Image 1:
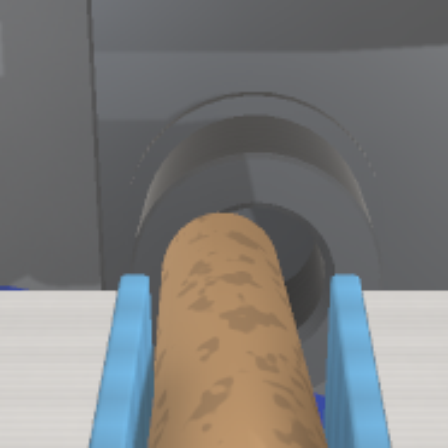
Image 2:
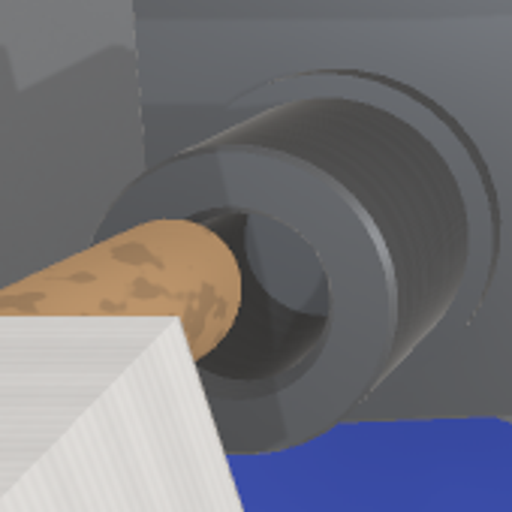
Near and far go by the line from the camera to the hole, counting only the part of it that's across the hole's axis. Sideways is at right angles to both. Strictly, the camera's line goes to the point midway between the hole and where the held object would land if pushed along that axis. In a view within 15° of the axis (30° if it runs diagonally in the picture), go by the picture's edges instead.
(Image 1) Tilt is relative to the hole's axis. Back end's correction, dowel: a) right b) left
b

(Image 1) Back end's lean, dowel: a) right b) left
a

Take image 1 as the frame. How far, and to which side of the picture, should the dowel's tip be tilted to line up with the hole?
4° to the right

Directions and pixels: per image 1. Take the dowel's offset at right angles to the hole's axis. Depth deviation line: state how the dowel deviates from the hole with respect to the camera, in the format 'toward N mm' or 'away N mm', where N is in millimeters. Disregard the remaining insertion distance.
toward 1.9 mm

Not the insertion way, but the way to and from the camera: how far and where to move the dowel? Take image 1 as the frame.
1.9 mm farther from the camera

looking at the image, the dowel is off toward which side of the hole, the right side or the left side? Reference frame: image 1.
the left side

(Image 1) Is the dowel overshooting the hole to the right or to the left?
left

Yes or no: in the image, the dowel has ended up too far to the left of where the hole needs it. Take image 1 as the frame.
Yes

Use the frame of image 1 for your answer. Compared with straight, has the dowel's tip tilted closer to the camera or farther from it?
Farther from the camera.
